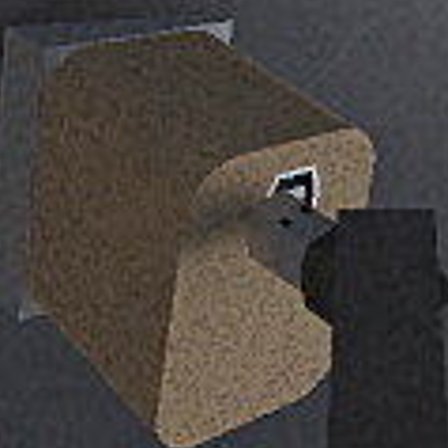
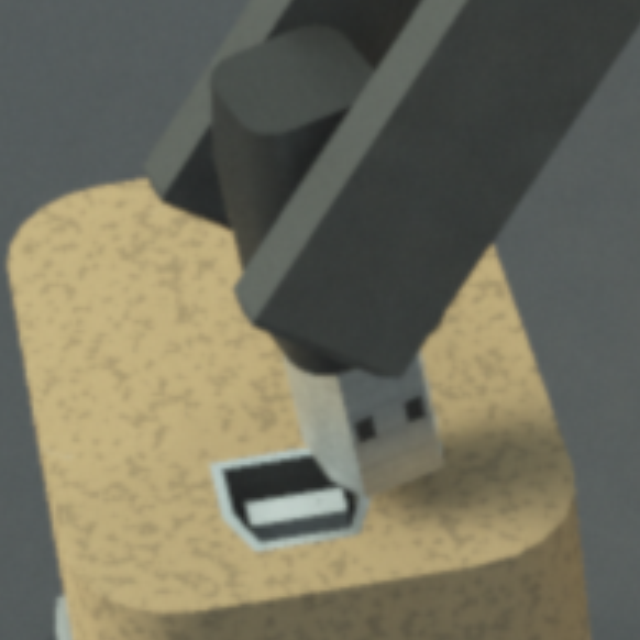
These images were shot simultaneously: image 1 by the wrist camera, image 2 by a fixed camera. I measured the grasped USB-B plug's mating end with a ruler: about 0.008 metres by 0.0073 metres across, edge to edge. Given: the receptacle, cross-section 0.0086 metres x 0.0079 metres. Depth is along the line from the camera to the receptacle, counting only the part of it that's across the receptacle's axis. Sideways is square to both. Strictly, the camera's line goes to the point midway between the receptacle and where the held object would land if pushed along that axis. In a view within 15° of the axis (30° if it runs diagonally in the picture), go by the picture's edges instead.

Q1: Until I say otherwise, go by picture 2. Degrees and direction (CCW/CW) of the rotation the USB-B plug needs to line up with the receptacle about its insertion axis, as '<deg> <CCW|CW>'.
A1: 14 CW

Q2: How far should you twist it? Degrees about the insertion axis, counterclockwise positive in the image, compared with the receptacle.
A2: -14

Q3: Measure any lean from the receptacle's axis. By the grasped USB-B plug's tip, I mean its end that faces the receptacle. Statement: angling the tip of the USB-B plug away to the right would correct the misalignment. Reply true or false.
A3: false

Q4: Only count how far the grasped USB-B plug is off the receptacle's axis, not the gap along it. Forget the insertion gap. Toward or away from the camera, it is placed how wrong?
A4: Too far away from the camera

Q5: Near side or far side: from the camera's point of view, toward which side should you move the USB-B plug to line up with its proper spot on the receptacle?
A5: Near side

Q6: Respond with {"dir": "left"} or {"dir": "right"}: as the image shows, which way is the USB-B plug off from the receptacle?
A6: {"dir": "right"}
